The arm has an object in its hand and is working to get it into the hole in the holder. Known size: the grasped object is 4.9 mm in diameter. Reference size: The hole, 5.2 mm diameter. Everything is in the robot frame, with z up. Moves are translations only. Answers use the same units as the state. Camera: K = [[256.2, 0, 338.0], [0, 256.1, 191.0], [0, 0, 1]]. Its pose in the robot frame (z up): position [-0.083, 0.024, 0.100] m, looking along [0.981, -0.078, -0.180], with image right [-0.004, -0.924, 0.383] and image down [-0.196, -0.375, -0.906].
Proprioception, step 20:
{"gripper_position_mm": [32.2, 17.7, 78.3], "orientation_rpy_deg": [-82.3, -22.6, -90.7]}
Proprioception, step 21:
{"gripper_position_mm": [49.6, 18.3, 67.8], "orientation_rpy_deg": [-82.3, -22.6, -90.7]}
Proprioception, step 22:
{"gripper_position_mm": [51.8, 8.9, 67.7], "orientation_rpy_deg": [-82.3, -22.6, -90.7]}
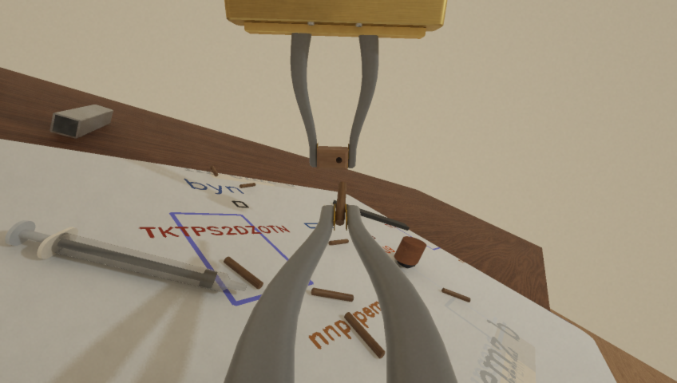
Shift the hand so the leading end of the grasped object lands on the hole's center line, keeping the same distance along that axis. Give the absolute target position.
[51.6, 11.7, 68.4]
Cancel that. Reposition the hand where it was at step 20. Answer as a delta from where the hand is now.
[-19.6, 8.8, 10.6]
